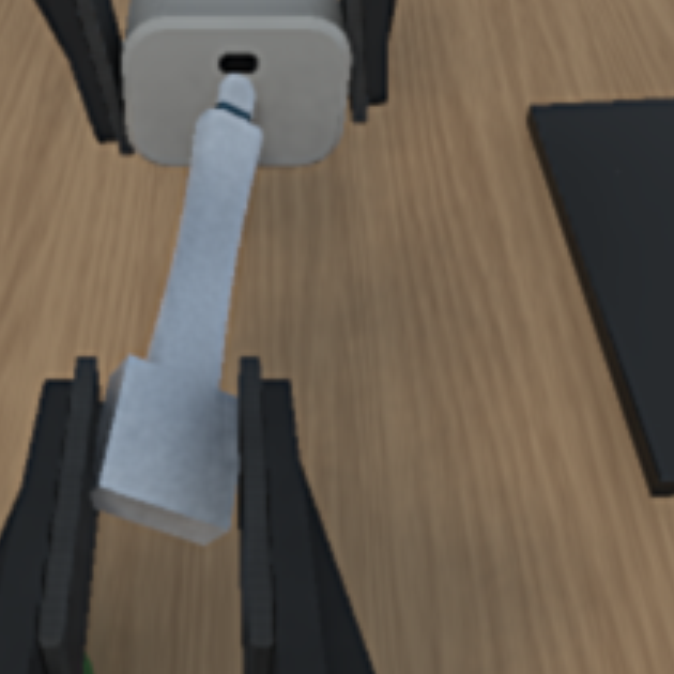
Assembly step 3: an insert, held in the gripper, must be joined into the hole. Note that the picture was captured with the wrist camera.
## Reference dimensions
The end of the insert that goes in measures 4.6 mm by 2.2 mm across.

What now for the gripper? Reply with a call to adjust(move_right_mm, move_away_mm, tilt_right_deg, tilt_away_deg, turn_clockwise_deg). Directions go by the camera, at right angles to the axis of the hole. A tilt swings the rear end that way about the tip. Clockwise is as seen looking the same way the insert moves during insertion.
adjust(-0.1, 0.2, 10, -14, -28)
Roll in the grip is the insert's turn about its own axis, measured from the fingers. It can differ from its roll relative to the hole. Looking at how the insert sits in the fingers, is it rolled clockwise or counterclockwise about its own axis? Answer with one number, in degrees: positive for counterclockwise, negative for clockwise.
-26
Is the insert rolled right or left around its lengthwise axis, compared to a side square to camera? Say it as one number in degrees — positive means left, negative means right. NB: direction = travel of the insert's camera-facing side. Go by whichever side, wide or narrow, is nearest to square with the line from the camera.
-20
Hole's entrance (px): (238, 63)
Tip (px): (239, 79)
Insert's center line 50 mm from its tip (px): (171, 430)
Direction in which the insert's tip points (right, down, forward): [0.15, -0.86, 0.49]
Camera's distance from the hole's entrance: 13.1 cm
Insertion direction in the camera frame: [0.00, -0.71, 0.71]
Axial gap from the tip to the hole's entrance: 5 mm
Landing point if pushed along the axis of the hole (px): (239, 62)
